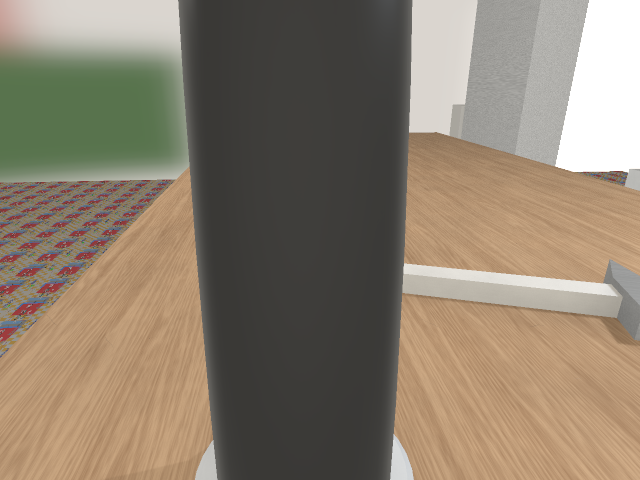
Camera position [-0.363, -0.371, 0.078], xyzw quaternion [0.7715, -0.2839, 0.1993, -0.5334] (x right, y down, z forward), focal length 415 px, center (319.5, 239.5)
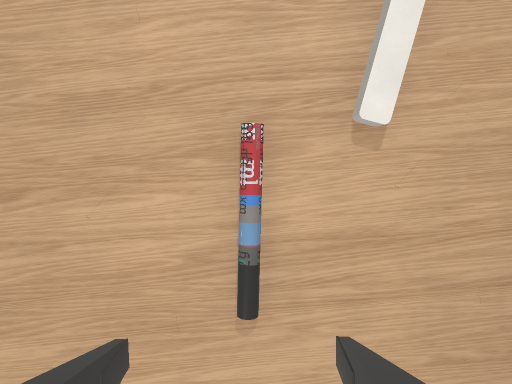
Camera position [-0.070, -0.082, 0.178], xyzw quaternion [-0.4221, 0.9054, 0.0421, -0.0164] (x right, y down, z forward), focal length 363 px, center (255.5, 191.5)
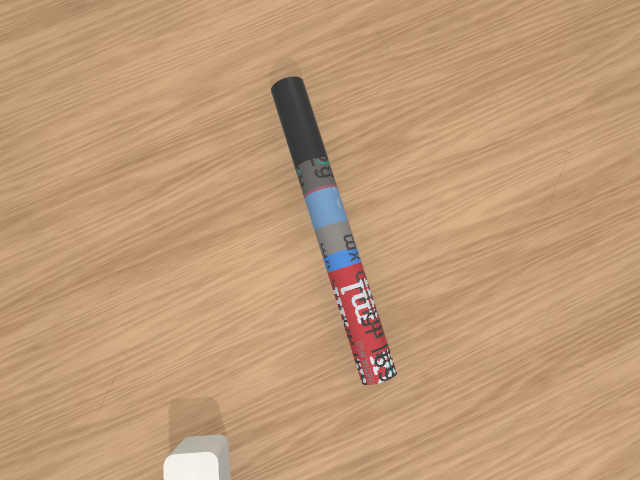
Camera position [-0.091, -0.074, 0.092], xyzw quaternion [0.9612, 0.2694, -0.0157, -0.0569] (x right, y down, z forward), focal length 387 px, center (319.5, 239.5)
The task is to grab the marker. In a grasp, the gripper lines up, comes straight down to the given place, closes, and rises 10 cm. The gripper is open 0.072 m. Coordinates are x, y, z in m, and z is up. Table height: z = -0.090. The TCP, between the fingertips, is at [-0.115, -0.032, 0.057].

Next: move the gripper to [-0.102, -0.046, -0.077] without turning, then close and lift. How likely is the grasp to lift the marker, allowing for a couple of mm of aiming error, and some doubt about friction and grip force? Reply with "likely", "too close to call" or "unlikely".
too close to call

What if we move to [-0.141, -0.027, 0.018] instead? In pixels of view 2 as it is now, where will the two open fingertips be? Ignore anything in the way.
[187, 356] and [343, 354]
